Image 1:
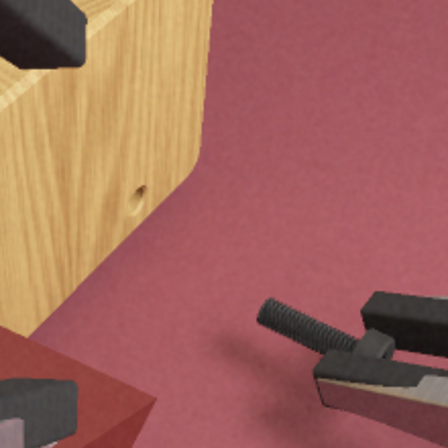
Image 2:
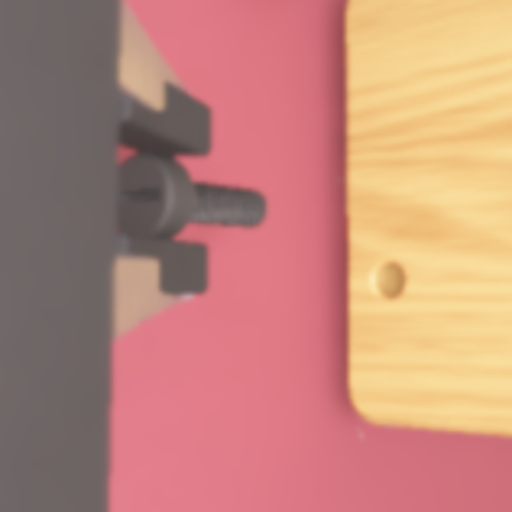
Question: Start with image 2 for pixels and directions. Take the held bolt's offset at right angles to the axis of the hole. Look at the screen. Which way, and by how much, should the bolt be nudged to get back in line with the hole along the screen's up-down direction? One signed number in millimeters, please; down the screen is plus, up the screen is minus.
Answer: +10.3 mm
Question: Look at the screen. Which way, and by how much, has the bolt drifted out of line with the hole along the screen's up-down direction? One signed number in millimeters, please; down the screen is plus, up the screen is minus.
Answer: -10.3 mm
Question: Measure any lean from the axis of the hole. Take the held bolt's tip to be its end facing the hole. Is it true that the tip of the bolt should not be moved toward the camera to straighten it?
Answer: No
